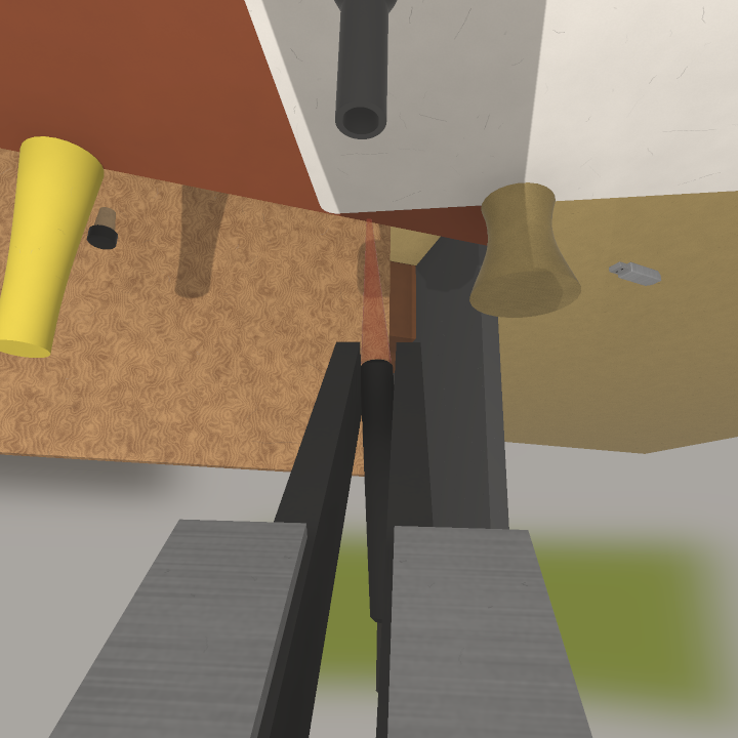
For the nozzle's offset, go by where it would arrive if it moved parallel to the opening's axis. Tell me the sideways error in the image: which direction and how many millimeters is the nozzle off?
Right, 3 mm

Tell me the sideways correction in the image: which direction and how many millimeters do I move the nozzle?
Left, 3 mm

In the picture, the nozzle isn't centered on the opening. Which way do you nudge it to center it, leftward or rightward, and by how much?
Leftward, 3 mm

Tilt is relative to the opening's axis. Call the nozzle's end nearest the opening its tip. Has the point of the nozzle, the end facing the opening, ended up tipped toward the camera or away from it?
Toward the camera

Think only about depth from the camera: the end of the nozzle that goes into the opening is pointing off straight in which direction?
Toward the camera

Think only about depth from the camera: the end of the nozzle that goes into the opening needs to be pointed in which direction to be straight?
Away from the camera

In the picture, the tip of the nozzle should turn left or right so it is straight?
right

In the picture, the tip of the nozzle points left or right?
left

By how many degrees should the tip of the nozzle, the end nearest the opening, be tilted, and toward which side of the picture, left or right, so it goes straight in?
3.9° to the right

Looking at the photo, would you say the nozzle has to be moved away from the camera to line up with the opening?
No

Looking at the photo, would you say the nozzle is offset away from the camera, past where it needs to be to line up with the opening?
Yes

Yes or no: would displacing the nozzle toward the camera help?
Yes
